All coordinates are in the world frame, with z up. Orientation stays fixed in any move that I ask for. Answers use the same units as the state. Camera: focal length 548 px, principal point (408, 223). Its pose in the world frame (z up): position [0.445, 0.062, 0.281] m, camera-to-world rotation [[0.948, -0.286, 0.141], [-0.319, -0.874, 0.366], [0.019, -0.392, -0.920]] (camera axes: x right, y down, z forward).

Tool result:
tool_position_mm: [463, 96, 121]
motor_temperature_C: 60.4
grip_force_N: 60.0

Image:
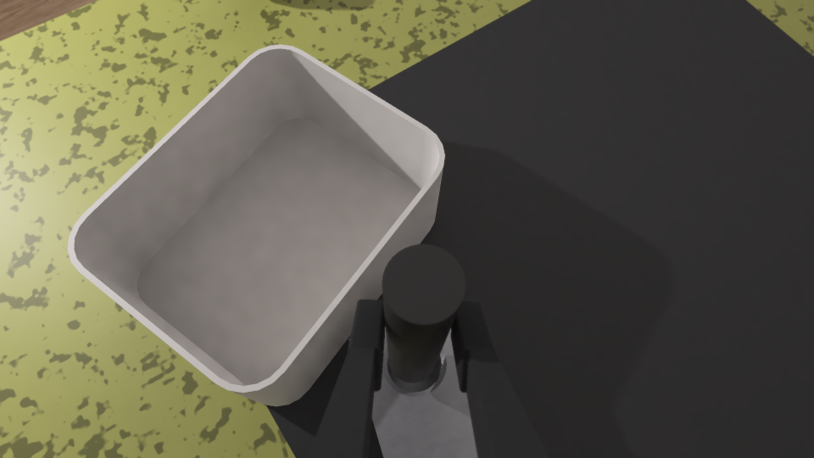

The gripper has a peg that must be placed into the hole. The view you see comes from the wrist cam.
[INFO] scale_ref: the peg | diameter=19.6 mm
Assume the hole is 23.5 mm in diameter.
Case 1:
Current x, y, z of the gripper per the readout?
[463, 96, 121]
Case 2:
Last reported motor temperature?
60.4 C
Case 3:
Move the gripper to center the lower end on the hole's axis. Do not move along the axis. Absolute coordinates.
[464, 95, 121]
